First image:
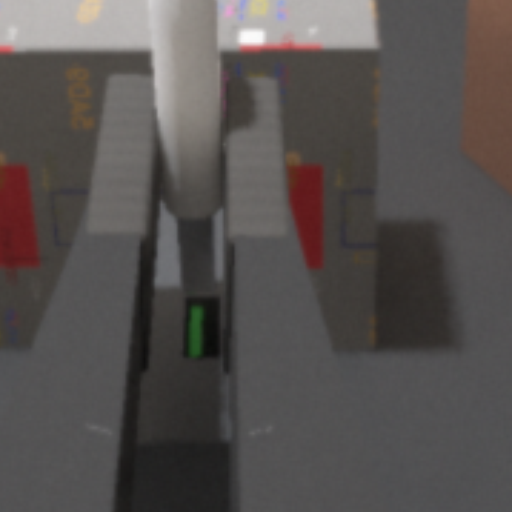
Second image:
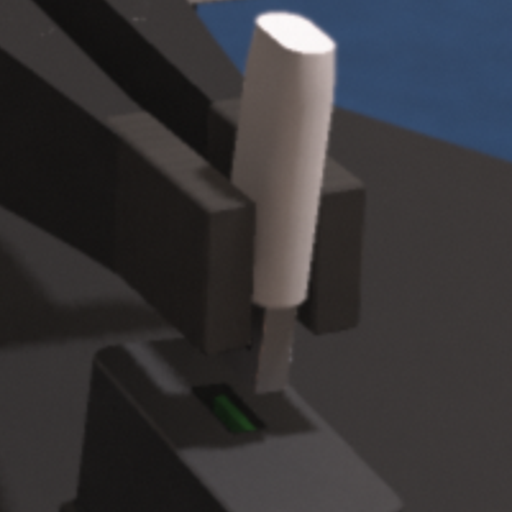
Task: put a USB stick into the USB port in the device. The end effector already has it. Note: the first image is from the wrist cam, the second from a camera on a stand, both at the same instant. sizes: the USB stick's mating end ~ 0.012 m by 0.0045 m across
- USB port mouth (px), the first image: (202, 326)
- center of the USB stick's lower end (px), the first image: (199, 265)
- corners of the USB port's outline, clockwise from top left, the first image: (184, 296), (220, 295), (220, 357), (181, 358)
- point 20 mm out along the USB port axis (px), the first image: (194, 200)
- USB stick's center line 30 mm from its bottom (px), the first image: (187, 66)
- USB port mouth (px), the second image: (229, 408)
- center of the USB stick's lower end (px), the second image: (250, 372)
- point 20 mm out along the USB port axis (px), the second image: (248, 264)
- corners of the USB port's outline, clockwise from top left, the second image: (191, 388), (226, 384), (268, 428), (232, 432)
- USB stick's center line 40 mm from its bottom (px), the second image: (289, 77)
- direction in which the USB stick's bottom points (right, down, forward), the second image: [-0.15, 0.96, 0.25]
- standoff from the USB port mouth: 6.9 mm
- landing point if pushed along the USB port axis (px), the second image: (243, 422)
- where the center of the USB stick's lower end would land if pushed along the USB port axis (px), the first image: (202, 306)

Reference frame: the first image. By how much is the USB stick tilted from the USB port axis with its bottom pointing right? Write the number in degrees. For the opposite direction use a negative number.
0.0

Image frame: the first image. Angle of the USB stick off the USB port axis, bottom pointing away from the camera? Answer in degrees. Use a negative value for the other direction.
0.0

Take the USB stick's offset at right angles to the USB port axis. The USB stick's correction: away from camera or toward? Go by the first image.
Toward the camera.

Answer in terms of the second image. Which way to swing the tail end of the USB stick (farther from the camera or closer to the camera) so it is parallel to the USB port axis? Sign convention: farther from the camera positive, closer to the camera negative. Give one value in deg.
0.0
